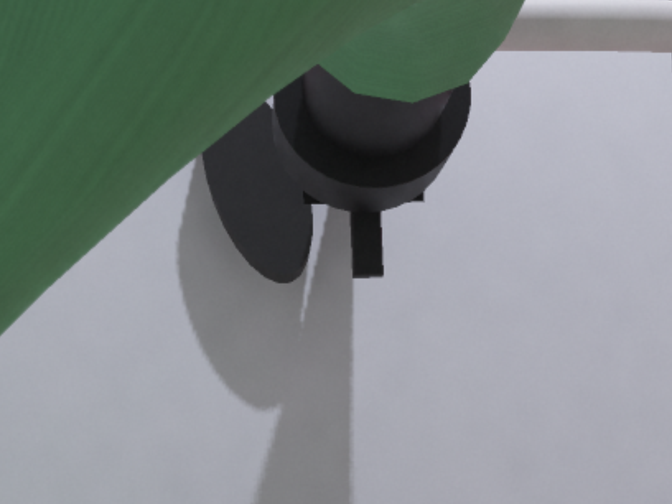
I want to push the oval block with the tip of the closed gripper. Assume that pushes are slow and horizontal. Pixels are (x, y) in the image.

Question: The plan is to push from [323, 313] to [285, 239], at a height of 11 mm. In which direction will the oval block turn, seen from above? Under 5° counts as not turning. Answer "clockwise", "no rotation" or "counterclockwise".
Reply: no rotation
